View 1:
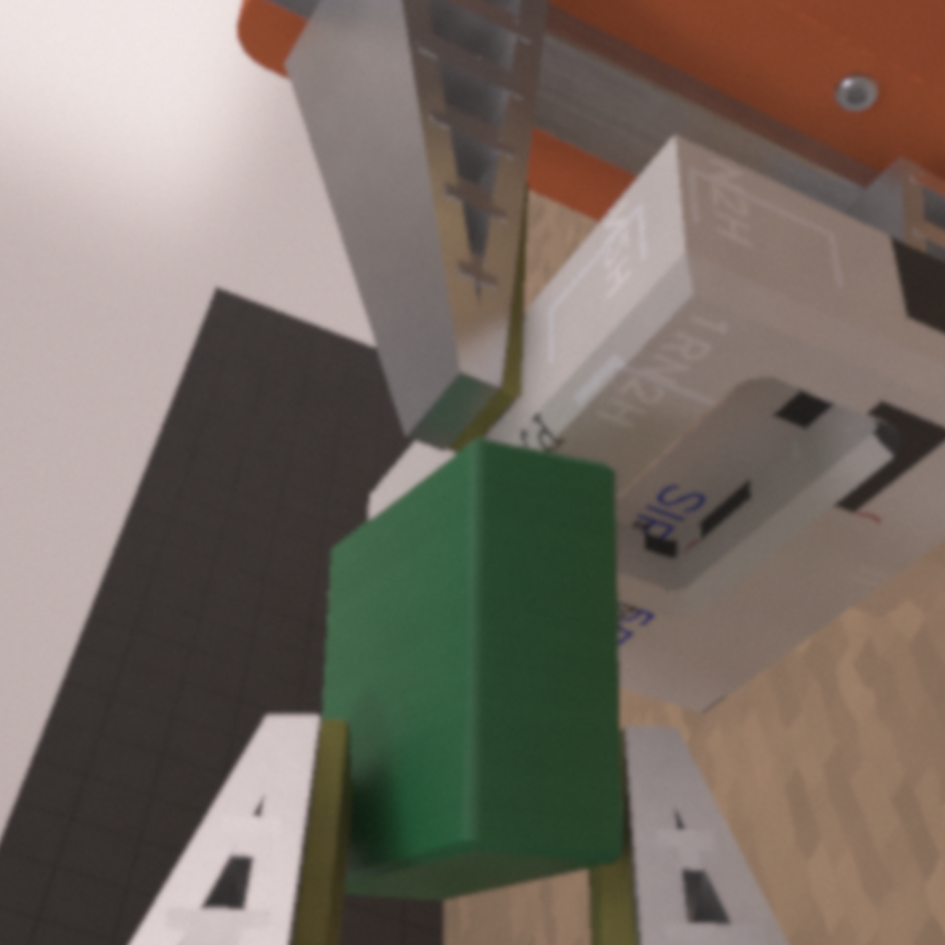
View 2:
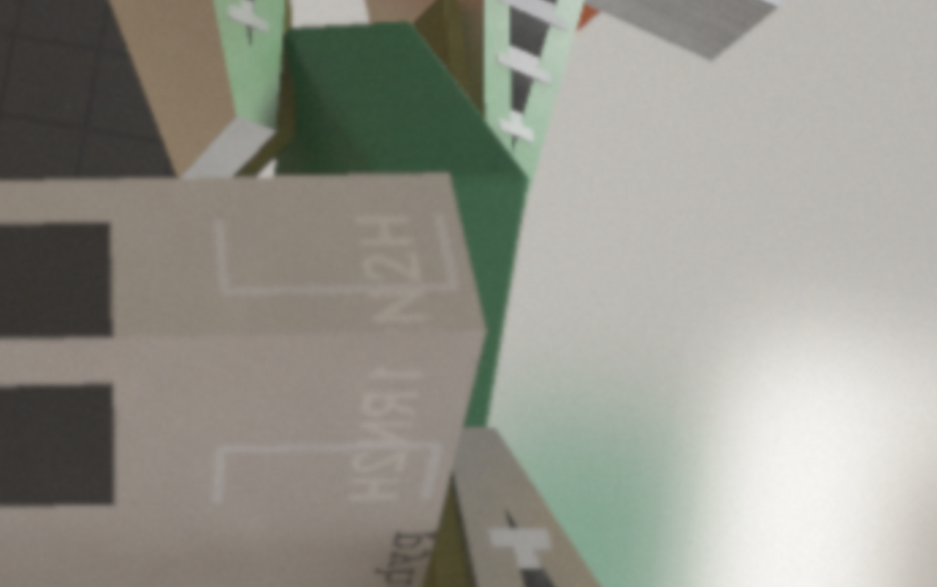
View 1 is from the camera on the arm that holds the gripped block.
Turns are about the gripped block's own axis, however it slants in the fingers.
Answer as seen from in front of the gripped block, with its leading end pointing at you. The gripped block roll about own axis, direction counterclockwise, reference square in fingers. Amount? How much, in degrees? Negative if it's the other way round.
26

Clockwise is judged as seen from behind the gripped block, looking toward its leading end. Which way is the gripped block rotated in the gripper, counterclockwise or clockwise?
Clockwise

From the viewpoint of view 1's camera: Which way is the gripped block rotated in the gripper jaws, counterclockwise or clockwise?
Clockwise
